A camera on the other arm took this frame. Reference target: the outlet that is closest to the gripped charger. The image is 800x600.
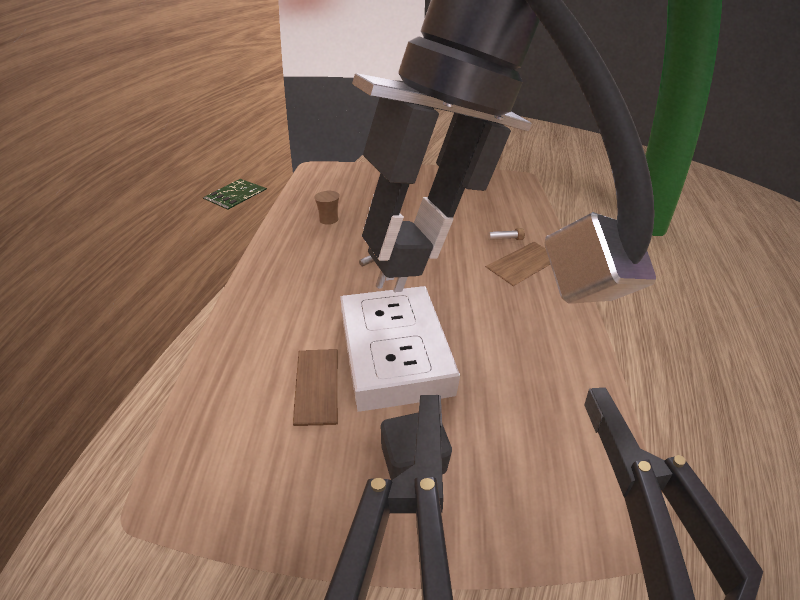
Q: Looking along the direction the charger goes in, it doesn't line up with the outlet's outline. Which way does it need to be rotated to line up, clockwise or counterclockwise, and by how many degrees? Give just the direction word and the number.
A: clockwise 16
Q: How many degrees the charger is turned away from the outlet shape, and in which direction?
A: 16° counterclockwise
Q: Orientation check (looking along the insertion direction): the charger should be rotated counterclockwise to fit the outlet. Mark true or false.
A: False
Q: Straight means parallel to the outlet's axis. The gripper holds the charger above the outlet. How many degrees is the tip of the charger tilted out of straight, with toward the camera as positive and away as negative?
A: +4°
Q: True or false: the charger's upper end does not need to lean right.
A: true
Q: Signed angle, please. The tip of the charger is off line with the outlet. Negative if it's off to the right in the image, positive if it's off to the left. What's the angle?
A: 16°
